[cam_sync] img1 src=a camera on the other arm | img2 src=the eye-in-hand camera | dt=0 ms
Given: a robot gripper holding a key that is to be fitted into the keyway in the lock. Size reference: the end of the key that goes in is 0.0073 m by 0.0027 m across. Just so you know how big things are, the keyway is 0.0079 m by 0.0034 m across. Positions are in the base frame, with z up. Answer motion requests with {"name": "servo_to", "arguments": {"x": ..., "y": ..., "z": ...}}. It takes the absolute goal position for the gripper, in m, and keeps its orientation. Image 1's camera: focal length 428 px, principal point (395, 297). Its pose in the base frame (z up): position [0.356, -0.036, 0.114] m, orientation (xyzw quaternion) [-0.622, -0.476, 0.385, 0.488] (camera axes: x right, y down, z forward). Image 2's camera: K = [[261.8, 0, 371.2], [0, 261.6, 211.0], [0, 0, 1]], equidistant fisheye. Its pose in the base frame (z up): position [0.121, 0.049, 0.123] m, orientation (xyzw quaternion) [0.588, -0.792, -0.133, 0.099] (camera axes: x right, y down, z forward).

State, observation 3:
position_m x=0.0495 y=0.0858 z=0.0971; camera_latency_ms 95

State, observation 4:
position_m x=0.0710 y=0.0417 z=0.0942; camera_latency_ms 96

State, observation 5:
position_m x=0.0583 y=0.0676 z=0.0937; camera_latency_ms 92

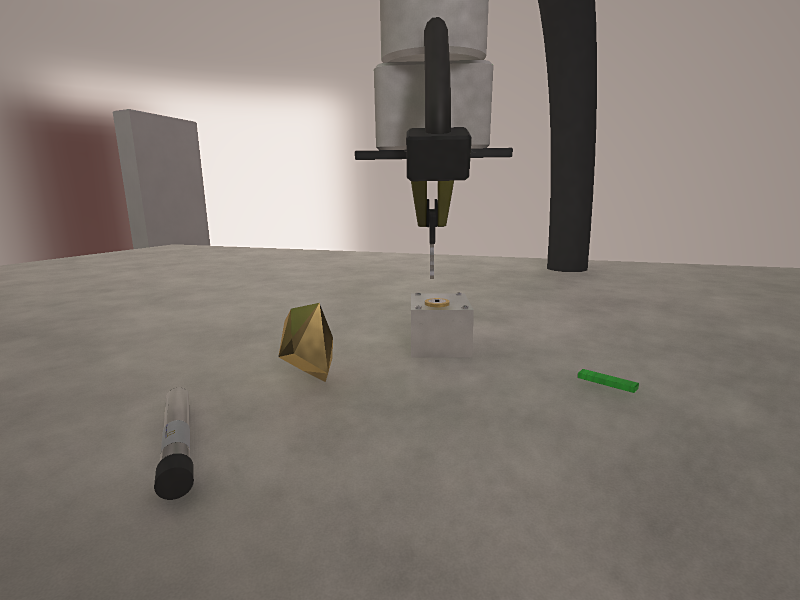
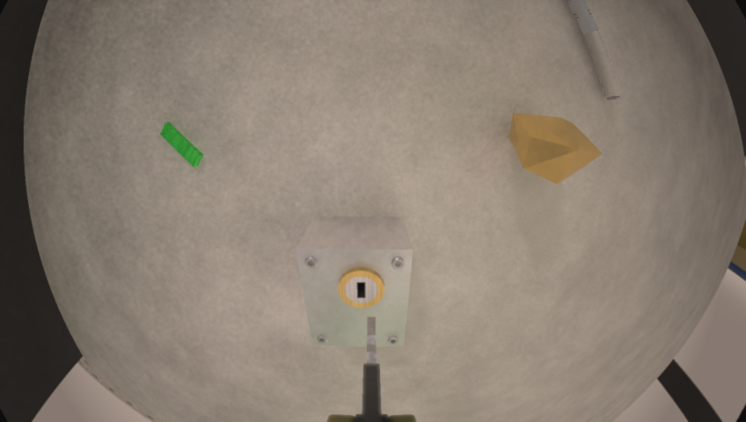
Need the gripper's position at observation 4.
x=0.0710 y=0.0417 z=0.0942
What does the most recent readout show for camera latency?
92 ms
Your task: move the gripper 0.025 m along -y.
{"name": "servo_to", "arguments": {"x": 0.0583, "y": 0.0426, "z": 0.0937}}
